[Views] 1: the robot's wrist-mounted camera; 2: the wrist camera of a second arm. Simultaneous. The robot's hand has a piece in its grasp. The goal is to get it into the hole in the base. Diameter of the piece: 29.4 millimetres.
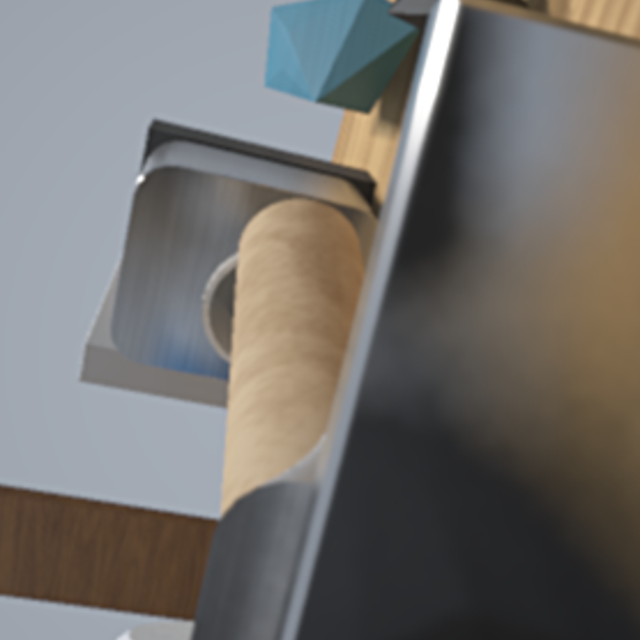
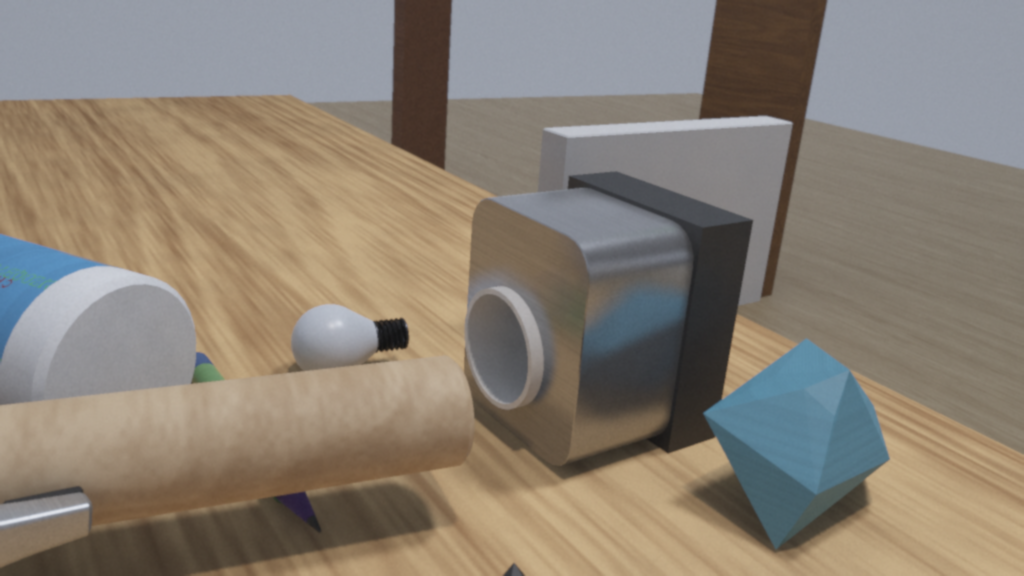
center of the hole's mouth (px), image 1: (269, 314)
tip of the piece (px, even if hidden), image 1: (299, 251)
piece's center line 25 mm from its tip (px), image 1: (302, 304)
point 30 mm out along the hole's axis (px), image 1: (273, 354)
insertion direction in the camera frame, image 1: [-0.10, -0.39, 0.92]
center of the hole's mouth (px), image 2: (496, 349)
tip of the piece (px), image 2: (457, 409)
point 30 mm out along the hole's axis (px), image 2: (409, 367)
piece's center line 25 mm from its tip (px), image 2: (365, 422)
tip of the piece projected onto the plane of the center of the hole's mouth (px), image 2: (549, 386)
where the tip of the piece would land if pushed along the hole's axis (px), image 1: (291, 221)

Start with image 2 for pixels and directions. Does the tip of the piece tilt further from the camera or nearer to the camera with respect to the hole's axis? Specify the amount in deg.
9.9° nearer

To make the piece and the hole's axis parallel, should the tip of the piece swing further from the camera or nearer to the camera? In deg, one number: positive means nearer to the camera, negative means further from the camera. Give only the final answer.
-9.9

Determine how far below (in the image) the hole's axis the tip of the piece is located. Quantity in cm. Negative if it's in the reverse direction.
1.4

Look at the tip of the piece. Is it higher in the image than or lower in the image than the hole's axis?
lower

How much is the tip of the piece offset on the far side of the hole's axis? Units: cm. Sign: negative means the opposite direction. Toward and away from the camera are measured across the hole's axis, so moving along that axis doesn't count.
-2.4

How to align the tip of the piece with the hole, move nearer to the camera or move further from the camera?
further

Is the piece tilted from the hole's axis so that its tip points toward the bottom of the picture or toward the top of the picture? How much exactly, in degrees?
5.8° down

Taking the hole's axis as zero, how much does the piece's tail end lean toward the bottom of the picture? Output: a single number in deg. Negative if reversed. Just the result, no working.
-5.8

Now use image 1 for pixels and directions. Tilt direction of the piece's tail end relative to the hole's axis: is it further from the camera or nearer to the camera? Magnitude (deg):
10.6° further

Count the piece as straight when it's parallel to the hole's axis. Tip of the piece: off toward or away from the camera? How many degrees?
Toward, 10.6°
